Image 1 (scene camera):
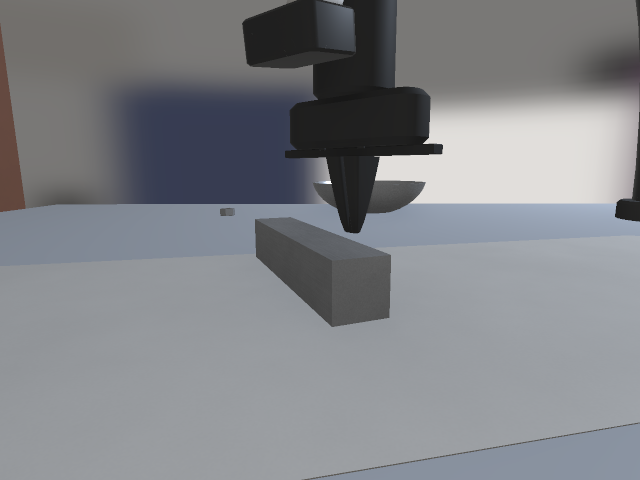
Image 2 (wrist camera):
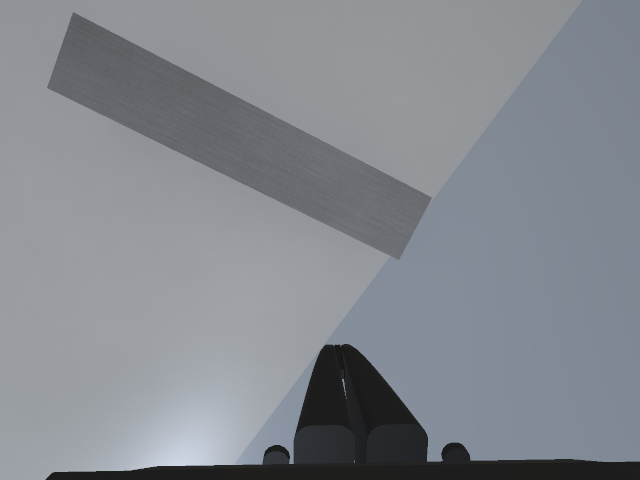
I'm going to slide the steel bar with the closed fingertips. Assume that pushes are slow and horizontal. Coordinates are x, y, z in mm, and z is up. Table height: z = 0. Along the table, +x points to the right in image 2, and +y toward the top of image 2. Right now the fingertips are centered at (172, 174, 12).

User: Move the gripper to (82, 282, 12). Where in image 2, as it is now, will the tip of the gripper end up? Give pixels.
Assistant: (92, 74)

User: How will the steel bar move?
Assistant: It slides, and turns clockwise by about 10° (seen from above).
